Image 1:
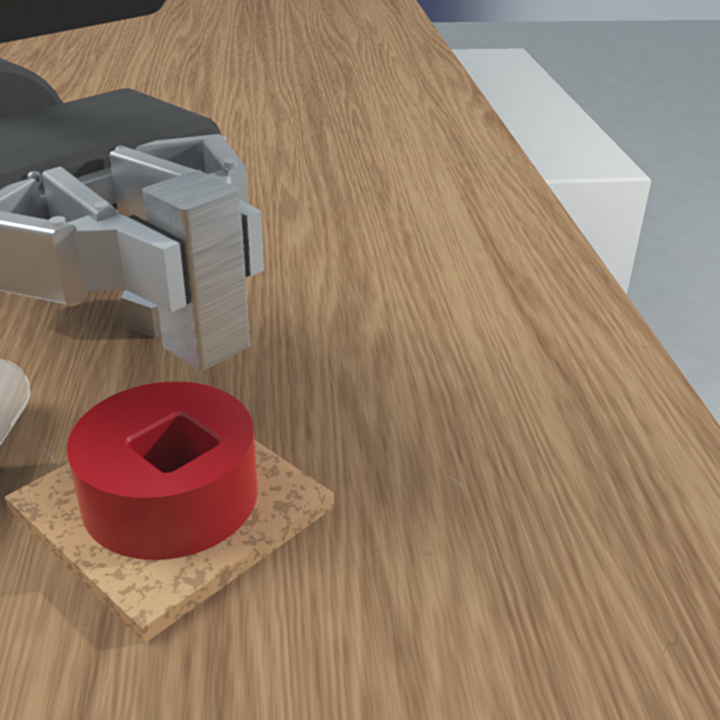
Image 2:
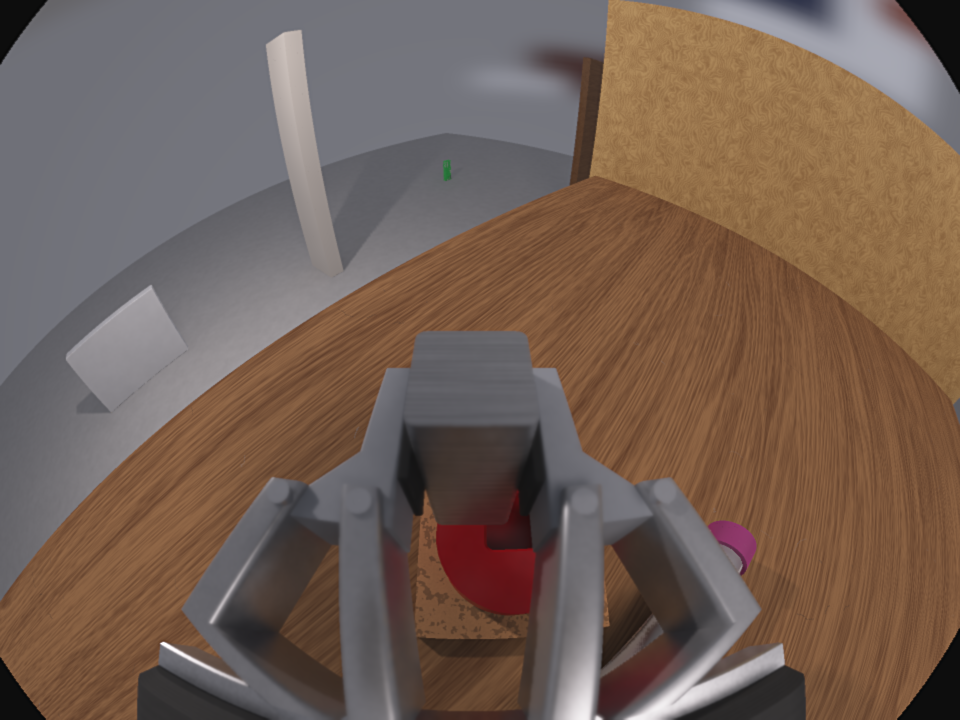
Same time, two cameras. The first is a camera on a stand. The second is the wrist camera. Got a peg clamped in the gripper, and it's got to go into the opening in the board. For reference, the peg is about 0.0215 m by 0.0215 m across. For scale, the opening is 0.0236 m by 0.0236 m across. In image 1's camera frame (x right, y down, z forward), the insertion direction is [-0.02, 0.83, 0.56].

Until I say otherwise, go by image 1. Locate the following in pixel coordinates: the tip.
[206, 345]
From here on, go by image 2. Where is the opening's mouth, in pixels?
[516, 519]
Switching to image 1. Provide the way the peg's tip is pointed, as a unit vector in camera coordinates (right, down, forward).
[-0.02, 0.83, 0.56]
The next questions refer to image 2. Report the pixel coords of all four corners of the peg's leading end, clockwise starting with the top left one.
[438, 460], [504, 460], [508, 524], [434, 524]
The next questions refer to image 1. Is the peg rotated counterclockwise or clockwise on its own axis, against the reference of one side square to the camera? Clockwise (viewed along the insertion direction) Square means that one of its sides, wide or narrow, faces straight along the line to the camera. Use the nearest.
counterclockwise
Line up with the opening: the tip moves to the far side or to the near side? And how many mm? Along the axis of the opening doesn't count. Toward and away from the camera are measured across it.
near side, 10 mm
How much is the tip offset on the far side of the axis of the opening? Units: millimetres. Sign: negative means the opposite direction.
10
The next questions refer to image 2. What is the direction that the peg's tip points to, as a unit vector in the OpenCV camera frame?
[0.00, 0.68, 0.73]
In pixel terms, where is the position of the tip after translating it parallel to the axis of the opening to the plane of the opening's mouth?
[471, 520]
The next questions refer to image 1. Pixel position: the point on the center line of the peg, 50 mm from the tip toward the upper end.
[192, 207]
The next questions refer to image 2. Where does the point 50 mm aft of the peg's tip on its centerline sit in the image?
[471, 393]
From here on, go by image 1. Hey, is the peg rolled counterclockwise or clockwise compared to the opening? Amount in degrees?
0 degrees
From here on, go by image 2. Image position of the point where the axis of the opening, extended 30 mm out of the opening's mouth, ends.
[527, 492]
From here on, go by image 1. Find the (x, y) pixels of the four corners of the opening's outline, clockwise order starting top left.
[124, 441], [180, 411], [222, 440], [166, 473]
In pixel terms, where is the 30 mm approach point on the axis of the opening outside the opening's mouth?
[163, 368]
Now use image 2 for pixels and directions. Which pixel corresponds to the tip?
[471, 492]
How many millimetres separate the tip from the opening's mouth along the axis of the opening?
31 mm
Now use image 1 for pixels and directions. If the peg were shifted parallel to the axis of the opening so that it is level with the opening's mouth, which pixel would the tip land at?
[213, 418]
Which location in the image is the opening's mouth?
[173, 441]
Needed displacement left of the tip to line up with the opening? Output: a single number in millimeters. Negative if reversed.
15
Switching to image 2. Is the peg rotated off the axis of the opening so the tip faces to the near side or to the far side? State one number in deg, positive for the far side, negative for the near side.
0
